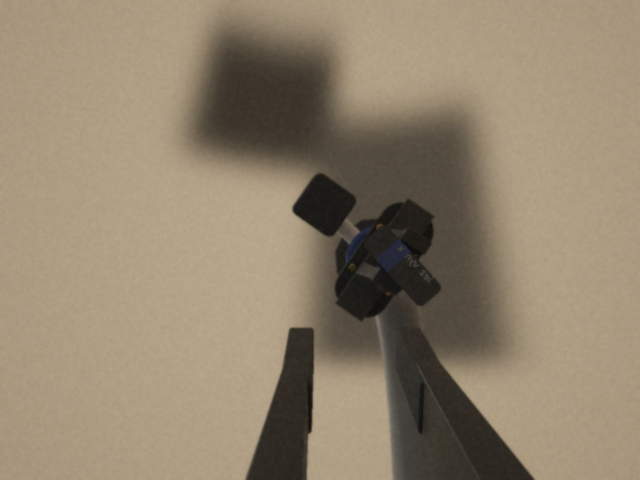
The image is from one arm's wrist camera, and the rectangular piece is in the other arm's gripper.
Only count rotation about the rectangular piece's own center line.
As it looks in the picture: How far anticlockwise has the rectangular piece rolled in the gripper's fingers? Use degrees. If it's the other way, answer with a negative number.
-14.0
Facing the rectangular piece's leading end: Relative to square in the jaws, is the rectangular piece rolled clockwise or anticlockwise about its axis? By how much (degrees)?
clockwise, 14.0°
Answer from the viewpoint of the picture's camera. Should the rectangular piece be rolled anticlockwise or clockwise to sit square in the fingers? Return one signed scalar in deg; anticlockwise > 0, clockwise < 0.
14.0
